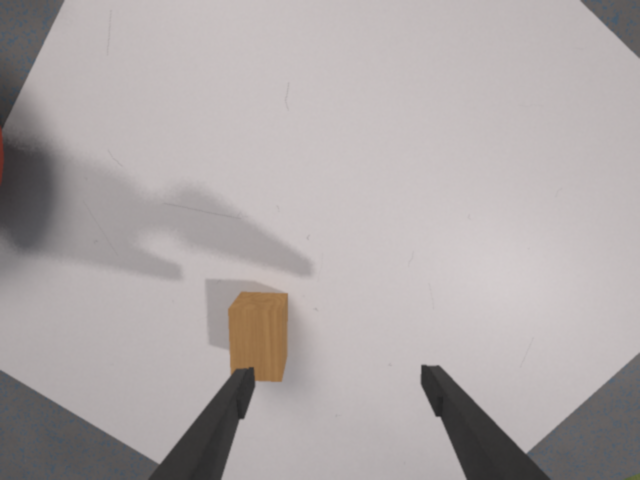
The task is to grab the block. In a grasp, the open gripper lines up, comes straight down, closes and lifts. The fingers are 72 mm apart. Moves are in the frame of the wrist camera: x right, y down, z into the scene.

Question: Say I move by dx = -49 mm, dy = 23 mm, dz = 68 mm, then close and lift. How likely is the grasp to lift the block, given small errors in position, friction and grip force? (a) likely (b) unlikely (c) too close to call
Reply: c
